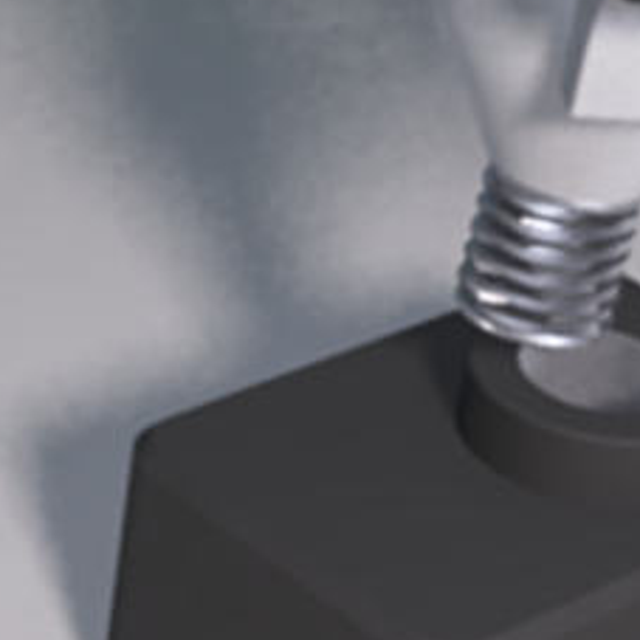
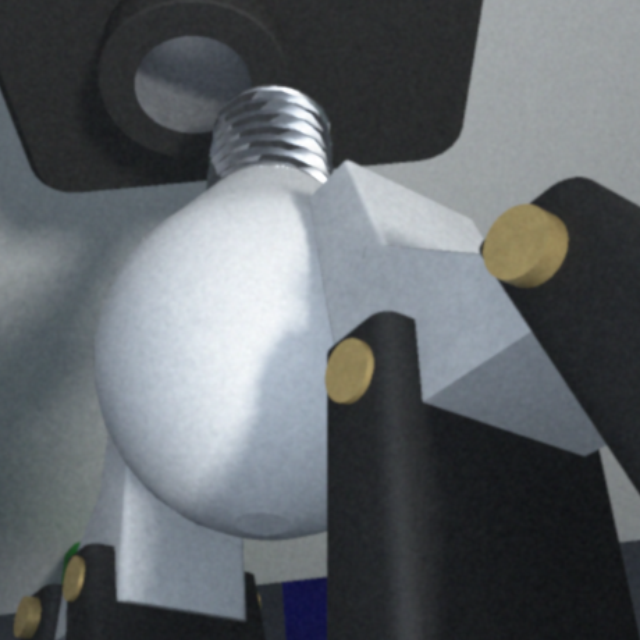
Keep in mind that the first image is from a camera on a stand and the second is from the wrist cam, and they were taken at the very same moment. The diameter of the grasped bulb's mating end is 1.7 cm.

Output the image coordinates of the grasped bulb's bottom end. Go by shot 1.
(530, 313)
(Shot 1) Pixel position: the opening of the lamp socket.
(600, 369)
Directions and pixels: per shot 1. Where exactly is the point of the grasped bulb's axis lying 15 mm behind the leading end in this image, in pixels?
(564, 183)
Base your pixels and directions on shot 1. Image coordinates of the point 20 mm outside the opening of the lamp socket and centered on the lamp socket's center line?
(637, 205)
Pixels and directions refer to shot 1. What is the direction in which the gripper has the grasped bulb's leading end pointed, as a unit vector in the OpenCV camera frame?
[-0.16, 0.84, 0.51]
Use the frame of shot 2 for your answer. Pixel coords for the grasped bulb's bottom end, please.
(271, 130)
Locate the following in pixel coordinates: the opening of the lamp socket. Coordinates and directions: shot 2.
(192, 87)
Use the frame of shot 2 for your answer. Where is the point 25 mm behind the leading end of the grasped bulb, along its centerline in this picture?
(268, 262)
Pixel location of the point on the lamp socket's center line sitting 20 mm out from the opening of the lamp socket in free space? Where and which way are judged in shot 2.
(191, 177)
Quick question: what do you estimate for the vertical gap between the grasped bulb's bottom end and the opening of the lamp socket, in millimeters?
9.1 mm
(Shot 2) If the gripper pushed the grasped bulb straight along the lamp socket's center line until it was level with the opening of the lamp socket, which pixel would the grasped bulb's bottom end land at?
(267, 92)
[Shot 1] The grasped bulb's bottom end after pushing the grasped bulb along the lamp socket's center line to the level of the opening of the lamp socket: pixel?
(514, 387)
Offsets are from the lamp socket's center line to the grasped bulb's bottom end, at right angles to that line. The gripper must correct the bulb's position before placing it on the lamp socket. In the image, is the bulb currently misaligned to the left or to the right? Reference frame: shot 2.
To the right
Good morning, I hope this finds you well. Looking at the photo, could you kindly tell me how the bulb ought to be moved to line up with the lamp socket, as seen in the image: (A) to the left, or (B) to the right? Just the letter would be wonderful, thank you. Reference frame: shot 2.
A
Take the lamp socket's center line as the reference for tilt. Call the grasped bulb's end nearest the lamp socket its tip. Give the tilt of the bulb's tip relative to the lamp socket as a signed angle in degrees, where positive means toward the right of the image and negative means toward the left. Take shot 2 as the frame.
+4°
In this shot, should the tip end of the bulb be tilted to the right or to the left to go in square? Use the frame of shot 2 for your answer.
It should be tilted to the left.
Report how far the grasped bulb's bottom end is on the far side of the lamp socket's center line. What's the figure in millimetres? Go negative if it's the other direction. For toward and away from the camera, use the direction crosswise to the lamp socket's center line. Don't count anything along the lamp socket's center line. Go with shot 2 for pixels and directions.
1.6
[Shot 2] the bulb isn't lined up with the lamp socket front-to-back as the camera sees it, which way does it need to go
forward, toward the camera
